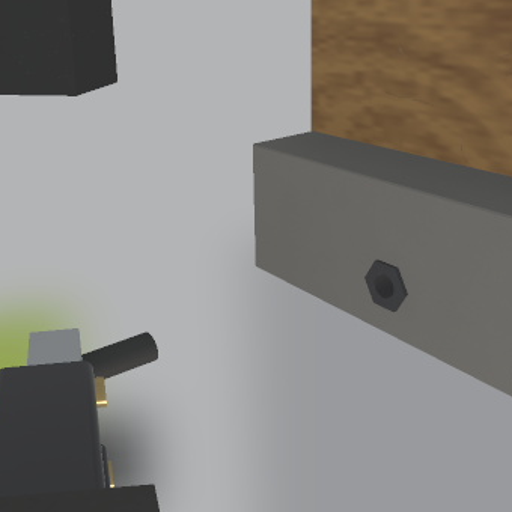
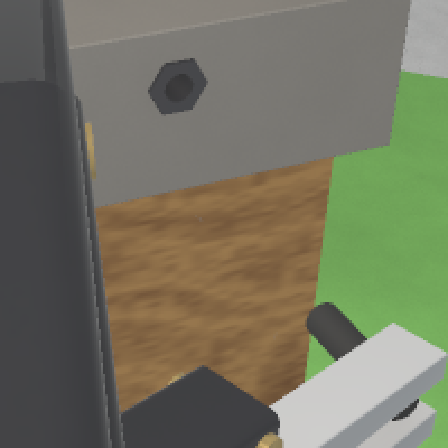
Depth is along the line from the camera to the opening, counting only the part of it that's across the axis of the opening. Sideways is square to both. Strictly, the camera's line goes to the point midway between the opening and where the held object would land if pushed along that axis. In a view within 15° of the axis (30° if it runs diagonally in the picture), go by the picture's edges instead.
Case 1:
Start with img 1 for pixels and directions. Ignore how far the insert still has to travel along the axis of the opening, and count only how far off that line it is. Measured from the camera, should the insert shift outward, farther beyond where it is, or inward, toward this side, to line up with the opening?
Outward
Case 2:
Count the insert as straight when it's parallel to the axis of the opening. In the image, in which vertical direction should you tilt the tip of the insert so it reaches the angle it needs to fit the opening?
Down
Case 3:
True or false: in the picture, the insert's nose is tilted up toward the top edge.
True
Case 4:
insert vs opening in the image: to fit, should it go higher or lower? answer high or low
low
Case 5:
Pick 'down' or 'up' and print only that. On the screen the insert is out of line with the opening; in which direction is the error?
up
